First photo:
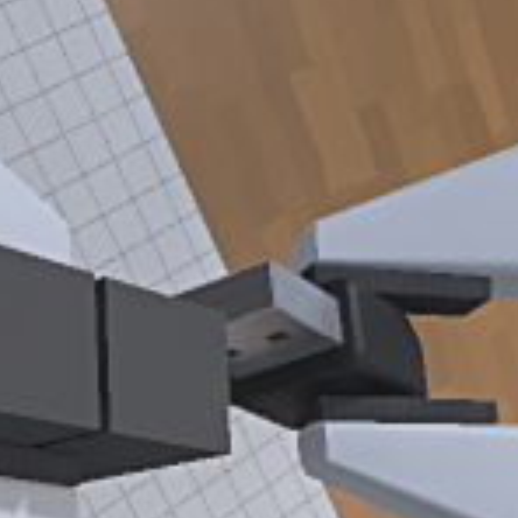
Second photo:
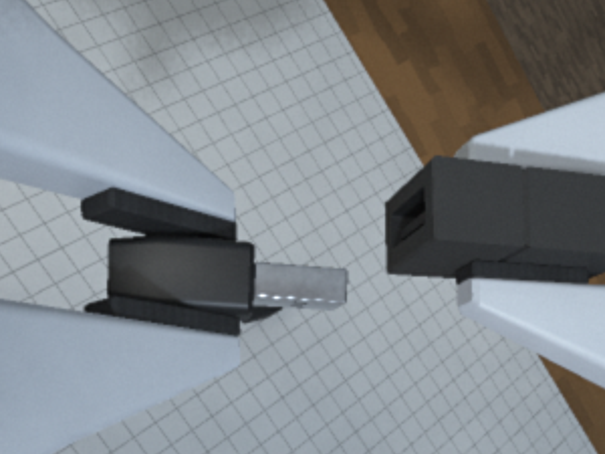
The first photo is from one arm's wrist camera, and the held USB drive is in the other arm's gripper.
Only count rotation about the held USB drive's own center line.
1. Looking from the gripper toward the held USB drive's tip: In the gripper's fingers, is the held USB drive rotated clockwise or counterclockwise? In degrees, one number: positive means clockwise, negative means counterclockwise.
7
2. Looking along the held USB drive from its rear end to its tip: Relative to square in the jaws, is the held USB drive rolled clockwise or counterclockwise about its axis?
Clockwise
